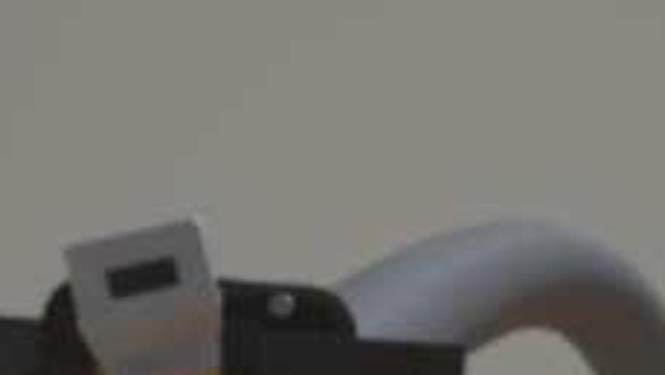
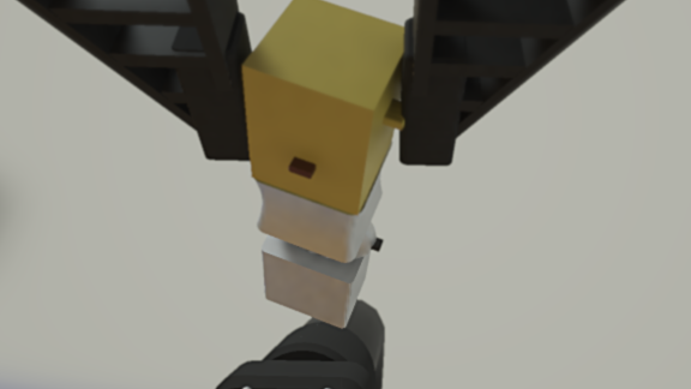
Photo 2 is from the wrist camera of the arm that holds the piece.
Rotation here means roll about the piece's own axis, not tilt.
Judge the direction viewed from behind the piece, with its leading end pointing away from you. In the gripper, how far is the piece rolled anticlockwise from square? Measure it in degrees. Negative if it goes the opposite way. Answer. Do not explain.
-18.0

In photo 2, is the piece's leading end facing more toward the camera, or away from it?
Away

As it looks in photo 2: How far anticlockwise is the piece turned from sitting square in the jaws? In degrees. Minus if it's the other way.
-18.0

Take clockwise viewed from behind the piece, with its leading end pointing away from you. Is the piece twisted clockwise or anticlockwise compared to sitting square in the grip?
Clockwise

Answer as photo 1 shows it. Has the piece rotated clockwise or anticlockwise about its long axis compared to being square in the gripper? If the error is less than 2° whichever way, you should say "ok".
Anticlockwise

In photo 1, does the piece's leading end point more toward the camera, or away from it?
Toward
